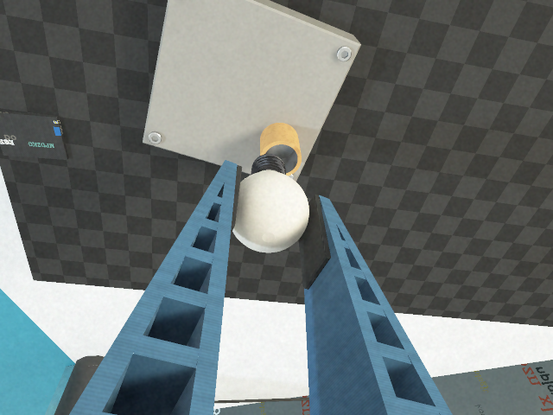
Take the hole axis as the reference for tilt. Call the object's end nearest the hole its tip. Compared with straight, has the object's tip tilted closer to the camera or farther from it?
Farther from the camera.
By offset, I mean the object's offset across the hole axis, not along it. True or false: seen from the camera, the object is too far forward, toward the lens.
True
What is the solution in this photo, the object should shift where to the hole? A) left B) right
B
